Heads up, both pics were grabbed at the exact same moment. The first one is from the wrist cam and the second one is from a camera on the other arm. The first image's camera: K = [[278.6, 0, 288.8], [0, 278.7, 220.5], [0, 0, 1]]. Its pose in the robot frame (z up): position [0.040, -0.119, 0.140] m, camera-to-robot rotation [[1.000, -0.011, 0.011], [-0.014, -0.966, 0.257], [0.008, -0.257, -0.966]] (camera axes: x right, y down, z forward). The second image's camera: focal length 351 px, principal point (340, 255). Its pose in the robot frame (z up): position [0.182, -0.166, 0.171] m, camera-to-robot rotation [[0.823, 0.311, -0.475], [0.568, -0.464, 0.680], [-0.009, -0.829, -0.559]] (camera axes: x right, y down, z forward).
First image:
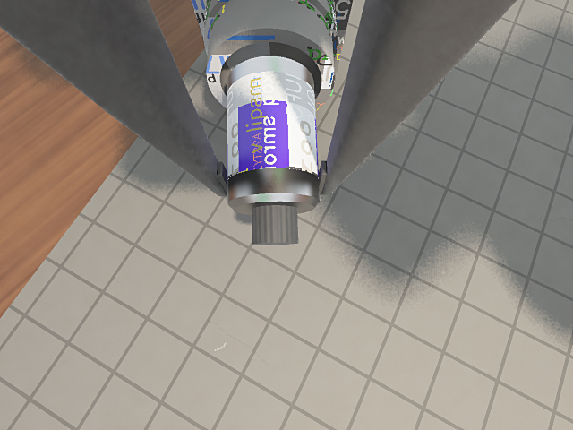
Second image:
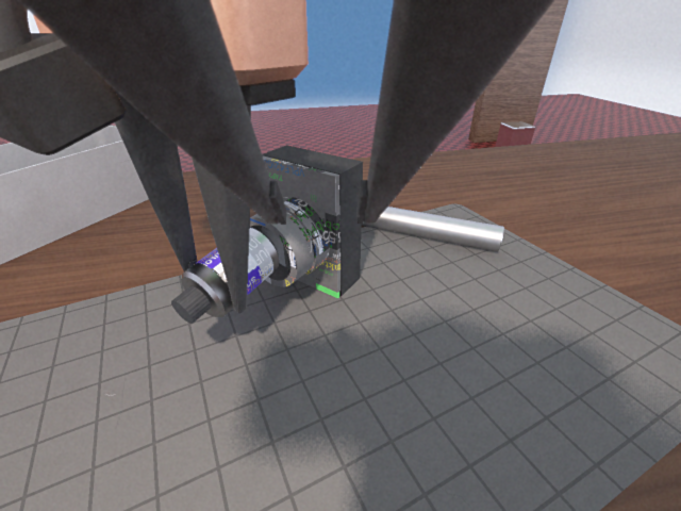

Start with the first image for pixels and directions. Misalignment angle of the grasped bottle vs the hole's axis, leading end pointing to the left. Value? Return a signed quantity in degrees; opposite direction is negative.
1.6

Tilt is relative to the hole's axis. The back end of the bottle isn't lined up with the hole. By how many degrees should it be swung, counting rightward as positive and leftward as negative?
-1.6°

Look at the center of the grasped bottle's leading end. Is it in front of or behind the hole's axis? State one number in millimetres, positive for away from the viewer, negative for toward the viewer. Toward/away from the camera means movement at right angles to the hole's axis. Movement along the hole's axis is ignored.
-6.6

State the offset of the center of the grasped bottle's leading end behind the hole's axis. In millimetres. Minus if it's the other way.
-6.6

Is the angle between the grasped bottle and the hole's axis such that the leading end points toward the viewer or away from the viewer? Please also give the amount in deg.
toward, 7.0 deg

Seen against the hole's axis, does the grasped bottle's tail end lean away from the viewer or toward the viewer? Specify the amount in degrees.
away, 7.0 deg
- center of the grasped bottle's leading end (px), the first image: (270, 82)
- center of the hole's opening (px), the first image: (271, 86)
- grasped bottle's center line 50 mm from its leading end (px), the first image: (274, 213)
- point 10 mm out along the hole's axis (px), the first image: (271, 107)
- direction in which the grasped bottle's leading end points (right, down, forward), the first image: [-0.03, -0.99, 0.14]
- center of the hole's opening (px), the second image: (267, 253)
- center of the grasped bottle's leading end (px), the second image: (261, 247)
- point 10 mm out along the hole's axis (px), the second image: (255, 260)
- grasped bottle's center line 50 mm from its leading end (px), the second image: (198, 299)
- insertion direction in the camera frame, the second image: [0.57, -0.46, 0.68]
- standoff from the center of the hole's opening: 4.0 mm
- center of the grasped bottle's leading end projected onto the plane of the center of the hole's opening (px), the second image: (266, 244)
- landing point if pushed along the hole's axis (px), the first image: (270, 73)

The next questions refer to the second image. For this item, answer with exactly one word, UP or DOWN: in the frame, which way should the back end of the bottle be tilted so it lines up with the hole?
UP

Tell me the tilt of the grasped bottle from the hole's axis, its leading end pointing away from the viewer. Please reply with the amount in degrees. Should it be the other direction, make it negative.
-3.6
